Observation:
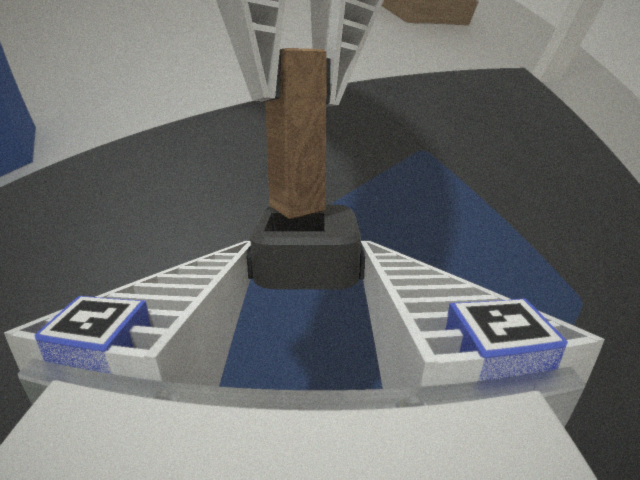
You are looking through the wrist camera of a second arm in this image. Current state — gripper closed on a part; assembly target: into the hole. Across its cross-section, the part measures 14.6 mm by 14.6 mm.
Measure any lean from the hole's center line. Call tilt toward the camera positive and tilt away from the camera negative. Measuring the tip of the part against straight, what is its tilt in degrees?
-4.6°

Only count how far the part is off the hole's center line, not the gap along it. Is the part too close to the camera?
No.

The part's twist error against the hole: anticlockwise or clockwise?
The twist error is anticlockwise.

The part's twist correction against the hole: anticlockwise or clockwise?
The twist correction is clockwise.
